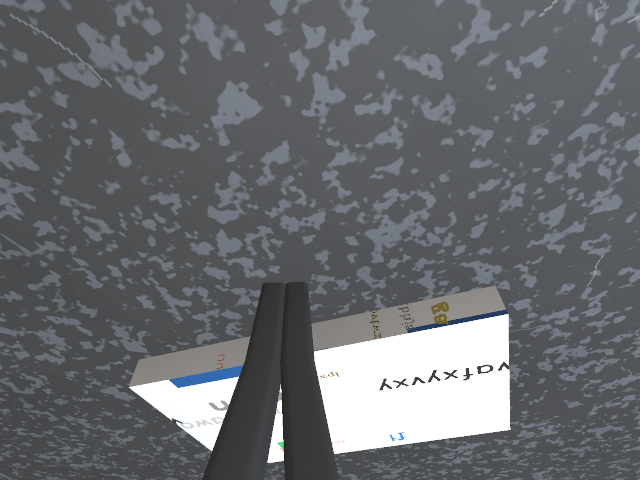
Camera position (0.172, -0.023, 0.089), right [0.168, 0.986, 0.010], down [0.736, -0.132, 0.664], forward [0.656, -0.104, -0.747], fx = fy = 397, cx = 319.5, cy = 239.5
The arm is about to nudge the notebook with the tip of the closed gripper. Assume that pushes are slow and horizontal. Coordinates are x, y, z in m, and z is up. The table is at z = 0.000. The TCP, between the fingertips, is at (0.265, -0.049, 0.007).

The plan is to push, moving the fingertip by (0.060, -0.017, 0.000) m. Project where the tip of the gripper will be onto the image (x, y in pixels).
(277, 393)

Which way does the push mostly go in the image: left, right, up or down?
down

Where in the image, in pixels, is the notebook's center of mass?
(335, 396)

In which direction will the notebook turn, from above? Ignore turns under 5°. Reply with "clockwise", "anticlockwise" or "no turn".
anticlockwise

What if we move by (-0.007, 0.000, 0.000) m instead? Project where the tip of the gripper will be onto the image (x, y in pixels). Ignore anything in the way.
(281, 281)
